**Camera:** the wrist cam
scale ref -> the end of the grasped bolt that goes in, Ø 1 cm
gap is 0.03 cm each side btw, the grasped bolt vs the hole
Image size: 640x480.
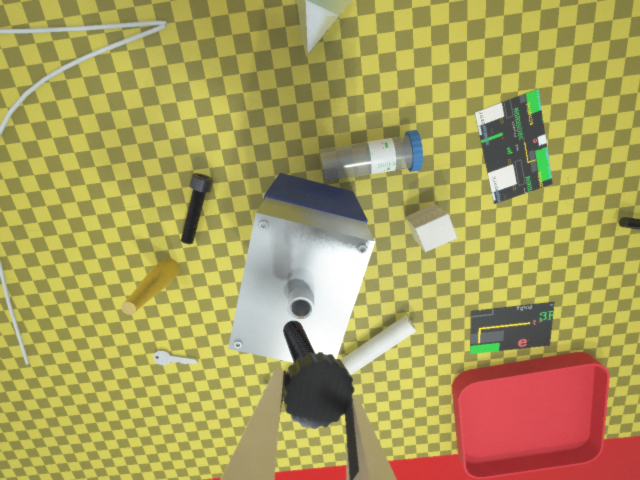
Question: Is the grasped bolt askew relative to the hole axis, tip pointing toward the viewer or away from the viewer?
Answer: Away
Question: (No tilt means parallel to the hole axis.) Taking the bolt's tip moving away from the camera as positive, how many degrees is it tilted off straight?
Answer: 13°
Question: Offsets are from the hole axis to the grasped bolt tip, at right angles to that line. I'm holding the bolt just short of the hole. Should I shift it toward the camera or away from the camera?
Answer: I should shift it away from the camera.
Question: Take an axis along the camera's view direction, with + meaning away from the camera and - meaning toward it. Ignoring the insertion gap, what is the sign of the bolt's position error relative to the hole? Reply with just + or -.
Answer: -
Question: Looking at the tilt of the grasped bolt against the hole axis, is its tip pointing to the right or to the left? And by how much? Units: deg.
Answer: 12° left
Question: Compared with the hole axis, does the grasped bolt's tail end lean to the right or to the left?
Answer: Right
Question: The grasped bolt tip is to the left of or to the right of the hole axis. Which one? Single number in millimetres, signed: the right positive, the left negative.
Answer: -3.1
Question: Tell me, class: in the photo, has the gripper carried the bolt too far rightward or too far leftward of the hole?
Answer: It has carried it too far leftward.
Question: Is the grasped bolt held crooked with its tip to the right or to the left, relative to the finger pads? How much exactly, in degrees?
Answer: 7° left
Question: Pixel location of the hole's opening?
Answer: (300, 309)
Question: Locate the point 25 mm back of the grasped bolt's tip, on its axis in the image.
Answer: (301, 351)
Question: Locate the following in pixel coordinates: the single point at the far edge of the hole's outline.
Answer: (299, 317)
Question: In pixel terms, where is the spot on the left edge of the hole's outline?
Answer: (291, 308)
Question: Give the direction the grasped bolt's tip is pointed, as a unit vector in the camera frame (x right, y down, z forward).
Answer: [-0.23, -0.12, 0.97]
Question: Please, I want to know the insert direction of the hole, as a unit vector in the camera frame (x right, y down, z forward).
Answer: [0.00, -0.33, 0.94]
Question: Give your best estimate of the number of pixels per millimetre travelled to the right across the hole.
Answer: 1.8
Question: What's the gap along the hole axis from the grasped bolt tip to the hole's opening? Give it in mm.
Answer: 21.5 mm
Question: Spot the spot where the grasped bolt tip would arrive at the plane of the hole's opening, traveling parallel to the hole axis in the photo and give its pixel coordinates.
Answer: (295, 307)
